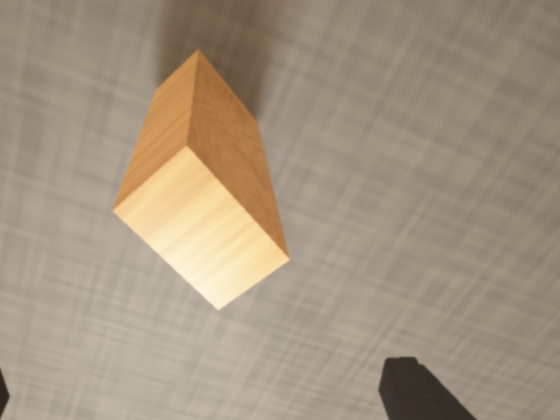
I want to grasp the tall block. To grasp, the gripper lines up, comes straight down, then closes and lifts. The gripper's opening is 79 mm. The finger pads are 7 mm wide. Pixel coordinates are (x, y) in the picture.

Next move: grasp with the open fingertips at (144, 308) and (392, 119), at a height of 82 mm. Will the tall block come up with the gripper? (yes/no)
yes
